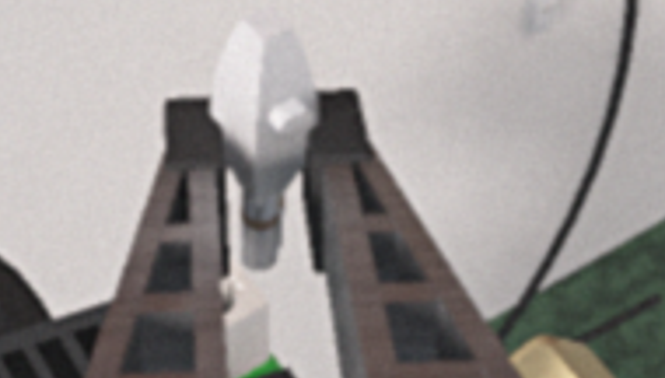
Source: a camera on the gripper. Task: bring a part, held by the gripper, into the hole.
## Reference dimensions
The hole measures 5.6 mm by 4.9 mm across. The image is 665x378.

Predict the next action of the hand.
Move the part 5.1 mm to the left and 1.0 mm nearer to the camera. Then push it straight in.
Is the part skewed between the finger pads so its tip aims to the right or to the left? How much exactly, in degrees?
Left, 1 degree
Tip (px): (258, 256)
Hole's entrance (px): (215, 297)
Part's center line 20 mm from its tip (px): (262, 150)
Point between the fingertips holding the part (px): (261, 148)
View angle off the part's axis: 33 degrees
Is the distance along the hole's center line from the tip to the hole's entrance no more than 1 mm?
No
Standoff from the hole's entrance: 7.2 mm
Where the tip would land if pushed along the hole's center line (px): (258, 289)
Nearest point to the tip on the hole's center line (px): (213, 264)
